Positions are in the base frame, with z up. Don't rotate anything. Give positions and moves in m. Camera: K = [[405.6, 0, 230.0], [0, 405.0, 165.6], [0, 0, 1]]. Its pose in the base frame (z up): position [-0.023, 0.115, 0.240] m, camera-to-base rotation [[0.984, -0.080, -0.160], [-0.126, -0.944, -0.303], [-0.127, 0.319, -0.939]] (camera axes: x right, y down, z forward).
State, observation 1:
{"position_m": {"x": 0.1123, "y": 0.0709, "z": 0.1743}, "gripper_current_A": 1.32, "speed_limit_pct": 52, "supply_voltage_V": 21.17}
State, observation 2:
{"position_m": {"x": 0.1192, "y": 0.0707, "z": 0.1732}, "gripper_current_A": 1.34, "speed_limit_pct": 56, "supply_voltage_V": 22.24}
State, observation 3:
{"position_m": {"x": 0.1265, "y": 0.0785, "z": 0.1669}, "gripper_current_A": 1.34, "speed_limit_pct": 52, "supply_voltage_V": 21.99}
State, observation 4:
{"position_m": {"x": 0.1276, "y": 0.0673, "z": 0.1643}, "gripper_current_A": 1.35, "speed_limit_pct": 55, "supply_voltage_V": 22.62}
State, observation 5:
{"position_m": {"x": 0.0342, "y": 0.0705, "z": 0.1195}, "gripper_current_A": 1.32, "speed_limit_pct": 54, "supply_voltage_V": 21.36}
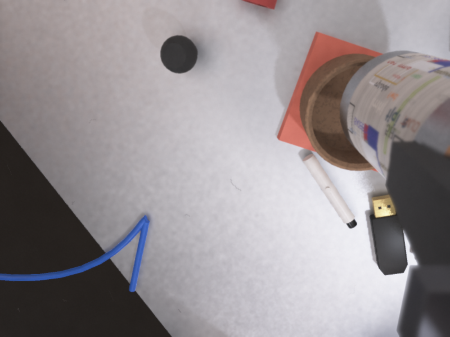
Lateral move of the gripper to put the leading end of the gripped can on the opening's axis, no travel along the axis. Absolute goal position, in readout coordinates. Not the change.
{"x": 0.0250, "y": 0.0623, "z": 0.1199}
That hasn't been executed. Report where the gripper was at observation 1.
{"x": 0.1123, "y": 0.0709, "z": 0.1743}
